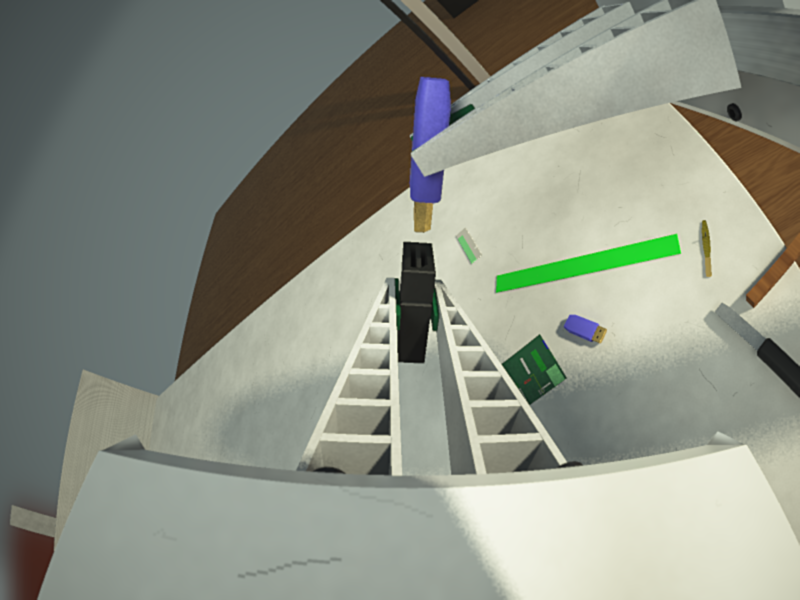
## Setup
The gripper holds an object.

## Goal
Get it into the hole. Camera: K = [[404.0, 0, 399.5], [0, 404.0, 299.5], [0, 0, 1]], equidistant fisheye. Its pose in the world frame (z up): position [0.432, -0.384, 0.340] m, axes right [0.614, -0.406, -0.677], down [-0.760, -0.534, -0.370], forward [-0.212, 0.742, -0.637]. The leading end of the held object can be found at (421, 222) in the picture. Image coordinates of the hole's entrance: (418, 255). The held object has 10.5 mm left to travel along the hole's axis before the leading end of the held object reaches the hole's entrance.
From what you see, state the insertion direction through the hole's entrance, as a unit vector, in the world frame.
[-0.78, 0.00, -0.62]
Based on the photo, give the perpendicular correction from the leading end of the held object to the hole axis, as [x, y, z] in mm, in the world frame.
[0.0, 0.0, 0.0]
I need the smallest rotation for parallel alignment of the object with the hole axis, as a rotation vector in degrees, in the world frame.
[0, 0, 0]
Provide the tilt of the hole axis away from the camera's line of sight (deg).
62°
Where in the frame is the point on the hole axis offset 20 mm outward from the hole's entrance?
(424, 190)
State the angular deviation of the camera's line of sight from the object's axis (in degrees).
67°
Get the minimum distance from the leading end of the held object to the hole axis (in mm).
0.0 mm
